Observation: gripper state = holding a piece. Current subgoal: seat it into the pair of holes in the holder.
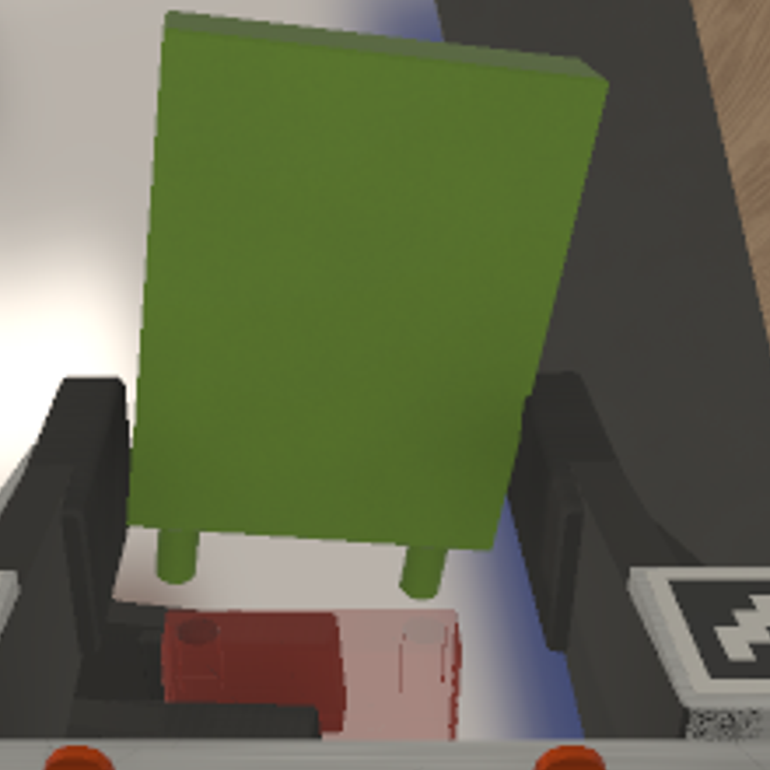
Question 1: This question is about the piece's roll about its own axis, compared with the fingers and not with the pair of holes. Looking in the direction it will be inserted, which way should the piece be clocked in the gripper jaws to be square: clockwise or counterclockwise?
Clockwise
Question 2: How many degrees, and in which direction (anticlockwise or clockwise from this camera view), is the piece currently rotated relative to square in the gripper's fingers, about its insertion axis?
5°, anticlockwise
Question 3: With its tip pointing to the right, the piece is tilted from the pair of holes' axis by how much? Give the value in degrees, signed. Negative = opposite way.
-8
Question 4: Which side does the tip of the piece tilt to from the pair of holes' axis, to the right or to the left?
left
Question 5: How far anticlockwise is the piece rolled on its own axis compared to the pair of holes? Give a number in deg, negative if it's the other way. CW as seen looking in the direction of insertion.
5
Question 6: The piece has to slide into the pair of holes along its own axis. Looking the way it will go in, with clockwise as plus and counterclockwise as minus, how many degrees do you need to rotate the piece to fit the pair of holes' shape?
+5°
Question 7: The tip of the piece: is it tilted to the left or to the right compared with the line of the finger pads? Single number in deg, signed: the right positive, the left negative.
-8
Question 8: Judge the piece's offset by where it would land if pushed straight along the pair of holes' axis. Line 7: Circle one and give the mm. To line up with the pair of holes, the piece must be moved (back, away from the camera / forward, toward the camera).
Back, away from the camera, 8.0 mm
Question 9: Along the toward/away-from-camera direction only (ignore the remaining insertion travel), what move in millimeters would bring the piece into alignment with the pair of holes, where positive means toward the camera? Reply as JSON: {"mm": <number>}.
{"mm": -8.0}
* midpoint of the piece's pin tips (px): (297, 583)
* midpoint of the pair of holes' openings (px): (310, 630)
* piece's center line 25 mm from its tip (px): (324, 416)
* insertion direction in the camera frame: [0.02, 0.88, 0.47]
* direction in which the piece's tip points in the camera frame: [-0.12, 0.87, 0.47]
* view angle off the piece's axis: 54 deg
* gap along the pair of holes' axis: 0.0141 m
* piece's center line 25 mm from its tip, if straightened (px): (294, 415)
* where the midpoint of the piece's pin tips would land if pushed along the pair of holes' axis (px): (299, 667)
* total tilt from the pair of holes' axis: 8 deg
